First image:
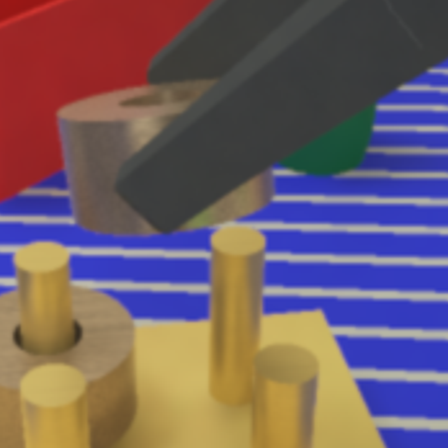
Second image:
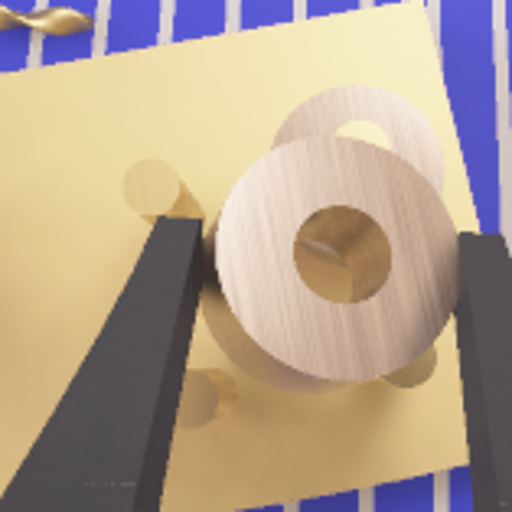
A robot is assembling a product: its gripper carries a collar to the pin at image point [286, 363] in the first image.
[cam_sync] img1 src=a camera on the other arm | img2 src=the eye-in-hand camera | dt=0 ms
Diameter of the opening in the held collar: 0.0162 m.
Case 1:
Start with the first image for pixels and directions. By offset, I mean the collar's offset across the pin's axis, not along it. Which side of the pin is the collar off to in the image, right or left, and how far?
Left, 22.4 mm

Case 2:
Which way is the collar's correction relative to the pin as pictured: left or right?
Right

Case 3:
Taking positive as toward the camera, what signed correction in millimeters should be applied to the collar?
+23.7 mm

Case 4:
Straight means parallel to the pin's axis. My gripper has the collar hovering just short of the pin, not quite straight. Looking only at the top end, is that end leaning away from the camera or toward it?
Away from the camera.

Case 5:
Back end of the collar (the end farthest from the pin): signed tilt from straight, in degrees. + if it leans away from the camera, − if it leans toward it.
15°

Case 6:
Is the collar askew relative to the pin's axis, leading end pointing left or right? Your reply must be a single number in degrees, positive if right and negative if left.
8

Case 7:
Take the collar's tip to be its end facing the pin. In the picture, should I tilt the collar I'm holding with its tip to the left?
Yes
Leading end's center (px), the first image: (173, 205)
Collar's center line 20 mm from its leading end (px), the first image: (160, 106)
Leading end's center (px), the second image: (308, 283)
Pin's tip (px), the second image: (187, 399)
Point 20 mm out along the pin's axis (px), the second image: (171, 402)
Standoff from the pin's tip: 19.6 mm
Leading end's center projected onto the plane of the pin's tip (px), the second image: (310, 291)
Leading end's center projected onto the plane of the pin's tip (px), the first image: (173, 286)
